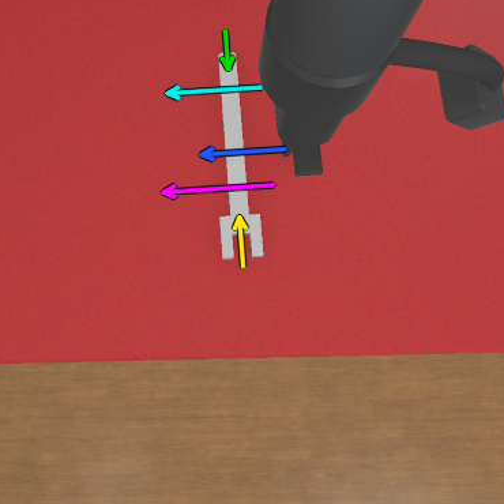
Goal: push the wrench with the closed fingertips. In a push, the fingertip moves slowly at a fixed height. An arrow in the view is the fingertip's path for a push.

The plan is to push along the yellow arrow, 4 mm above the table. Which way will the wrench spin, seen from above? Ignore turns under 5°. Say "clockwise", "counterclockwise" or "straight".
straight

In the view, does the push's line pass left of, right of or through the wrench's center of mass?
Through it

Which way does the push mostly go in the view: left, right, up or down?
up
